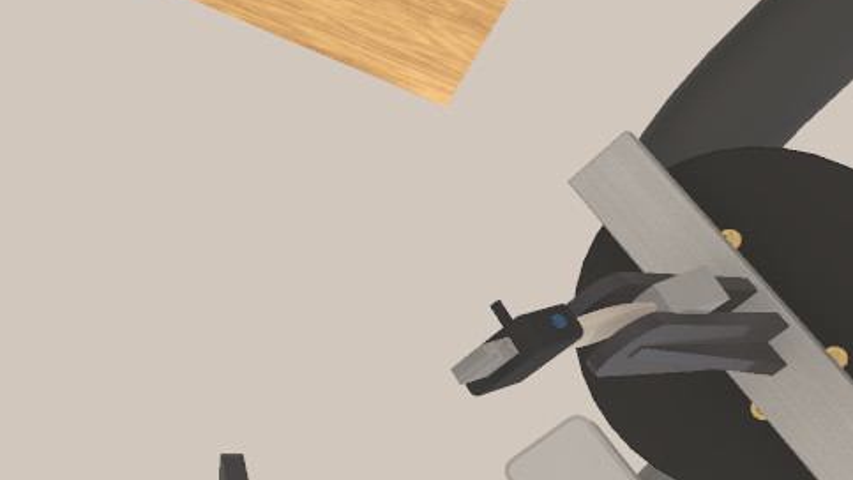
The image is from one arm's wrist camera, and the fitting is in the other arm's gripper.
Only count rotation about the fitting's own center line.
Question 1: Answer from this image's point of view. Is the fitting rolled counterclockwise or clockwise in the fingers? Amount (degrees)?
clockwise, 6°
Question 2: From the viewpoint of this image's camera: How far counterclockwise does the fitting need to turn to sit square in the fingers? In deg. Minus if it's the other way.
6
